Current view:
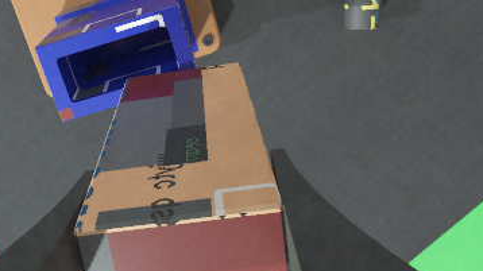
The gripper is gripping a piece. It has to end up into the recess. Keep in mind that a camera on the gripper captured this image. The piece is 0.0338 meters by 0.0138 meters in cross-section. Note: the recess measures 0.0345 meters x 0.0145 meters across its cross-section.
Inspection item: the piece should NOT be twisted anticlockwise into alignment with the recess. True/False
False
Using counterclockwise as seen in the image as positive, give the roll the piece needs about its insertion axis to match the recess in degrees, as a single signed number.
8
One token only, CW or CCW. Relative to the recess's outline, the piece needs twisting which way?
CCW
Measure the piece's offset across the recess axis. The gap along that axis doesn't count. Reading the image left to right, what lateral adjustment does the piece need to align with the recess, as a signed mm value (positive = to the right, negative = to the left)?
-20 mm
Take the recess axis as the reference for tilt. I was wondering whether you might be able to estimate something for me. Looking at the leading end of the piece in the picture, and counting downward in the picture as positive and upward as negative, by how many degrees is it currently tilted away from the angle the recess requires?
-2°
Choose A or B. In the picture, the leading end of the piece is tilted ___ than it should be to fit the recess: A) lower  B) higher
B
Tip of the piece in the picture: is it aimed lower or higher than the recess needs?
higher
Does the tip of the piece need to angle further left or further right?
Further left
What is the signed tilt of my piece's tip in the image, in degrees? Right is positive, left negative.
2°
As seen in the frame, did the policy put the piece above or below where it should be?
Below
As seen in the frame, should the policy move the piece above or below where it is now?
Above
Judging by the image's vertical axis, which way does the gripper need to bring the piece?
Up
